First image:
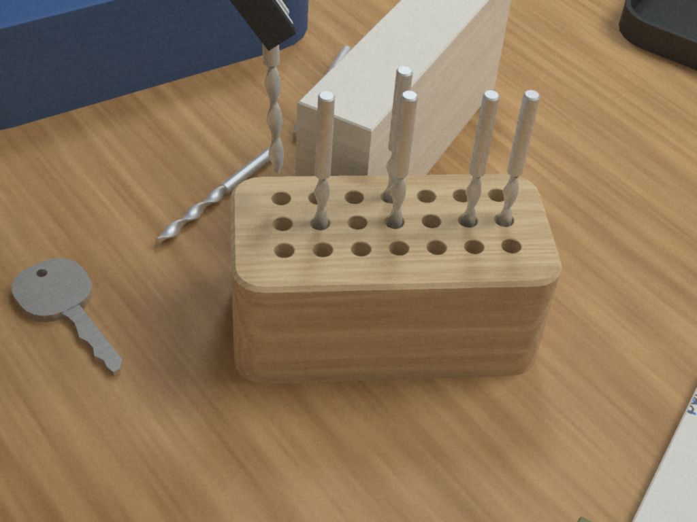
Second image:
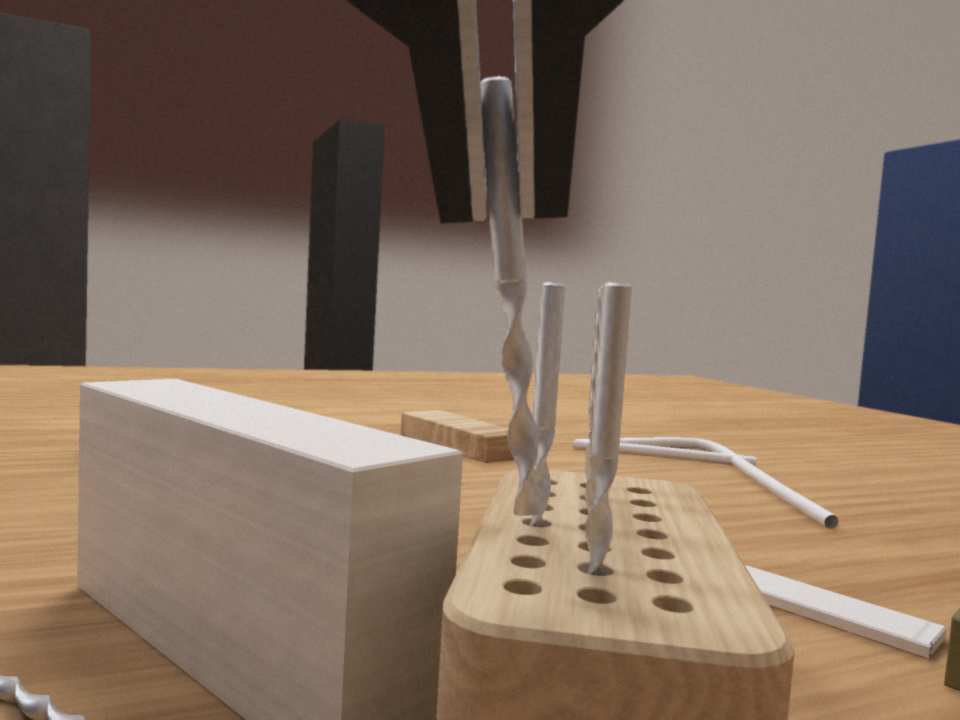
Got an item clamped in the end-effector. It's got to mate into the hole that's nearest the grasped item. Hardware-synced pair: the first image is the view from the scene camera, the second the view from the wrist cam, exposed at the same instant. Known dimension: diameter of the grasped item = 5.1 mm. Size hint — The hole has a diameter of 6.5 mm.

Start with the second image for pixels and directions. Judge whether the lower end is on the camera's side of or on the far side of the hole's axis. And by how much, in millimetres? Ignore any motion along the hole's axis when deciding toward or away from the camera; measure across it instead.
Camera's side, 1.5 mm
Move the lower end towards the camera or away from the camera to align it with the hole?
Away
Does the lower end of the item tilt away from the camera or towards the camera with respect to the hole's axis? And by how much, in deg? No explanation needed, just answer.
Away, 2°
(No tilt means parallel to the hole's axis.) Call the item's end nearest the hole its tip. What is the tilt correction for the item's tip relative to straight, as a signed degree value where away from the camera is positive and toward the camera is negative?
-2°
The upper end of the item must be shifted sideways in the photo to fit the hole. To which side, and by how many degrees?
Right, 8°
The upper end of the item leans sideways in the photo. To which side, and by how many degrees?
Left, 8°
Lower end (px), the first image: (276, 169)
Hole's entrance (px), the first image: (281, 198)
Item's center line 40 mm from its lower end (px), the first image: (271, 58)
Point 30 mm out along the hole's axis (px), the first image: (282, 127)
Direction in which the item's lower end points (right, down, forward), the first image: [0.00, 0.79, 0.61]
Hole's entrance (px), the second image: (522, 586)
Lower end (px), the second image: (529, 513)
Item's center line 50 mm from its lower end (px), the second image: (504, 205)
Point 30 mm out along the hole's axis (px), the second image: (534, 410)
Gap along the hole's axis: 13.0 mm
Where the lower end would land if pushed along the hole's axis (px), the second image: (523, 590)
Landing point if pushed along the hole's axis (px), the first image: (276, 198)
